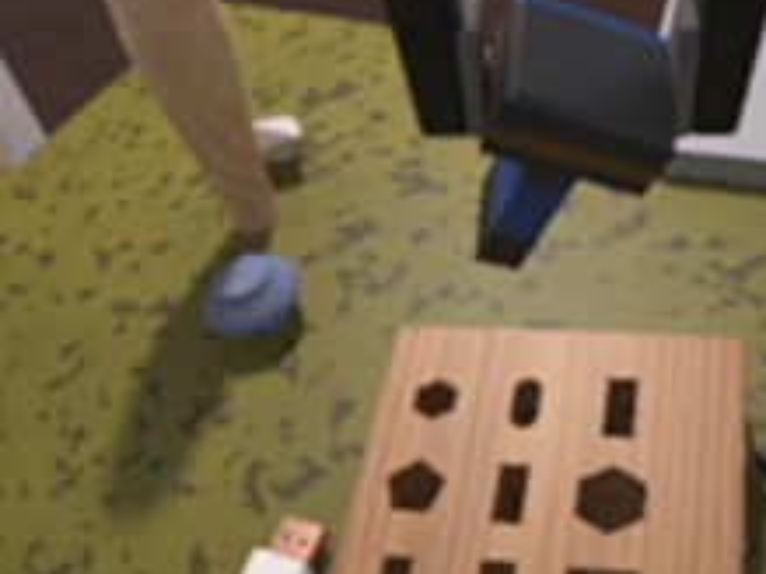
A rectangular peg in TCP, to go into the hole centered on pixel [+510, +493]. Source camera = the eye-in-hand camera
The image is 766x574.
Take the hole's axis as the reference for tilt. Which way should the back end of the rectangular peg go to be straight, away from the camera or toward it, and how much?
Away from the camera, 15.7 degrees.
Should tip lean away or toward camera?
toward
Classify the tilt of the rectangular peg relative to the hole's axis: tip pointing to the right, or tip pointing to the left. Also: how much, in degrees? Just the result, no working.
24.6° left
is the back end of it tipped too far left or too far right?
right
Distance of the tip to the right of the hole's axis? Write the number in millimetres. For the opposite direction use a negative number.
9.2
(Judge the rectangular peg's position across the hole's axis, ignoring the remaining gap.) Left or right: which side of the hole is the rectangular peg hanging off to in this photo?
right
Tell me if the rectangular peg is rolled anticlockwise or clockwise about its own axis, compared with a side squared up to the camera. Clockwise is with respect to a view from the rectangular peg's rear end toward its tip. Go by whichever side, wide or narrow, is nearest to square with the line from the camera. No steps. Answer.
Anticlockwise
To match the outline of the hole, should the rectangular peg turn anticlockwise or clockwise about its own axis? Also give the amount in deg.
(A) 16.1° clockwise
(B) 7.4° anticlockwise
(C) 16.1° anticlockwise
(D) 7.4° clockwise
D
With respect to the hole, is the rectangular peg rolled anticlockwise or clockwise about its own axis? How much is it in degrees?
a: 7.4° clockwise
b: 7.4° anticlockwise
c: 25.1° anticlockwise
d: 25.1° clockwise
b
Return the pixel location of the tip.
(499, 225)
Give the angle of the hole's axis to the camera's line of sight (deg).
30.7
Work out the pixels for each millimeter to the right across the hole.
4.5
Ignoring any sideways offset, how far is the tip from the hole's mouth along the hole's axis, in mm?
78.3 mm
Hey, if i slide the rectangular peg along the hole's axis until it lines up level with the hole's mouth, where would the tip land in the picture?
(552, 488)
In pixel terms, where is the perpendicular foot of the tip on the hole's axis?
(437, 234)
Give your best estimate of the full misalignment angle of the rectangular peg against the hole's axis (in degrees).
28.9
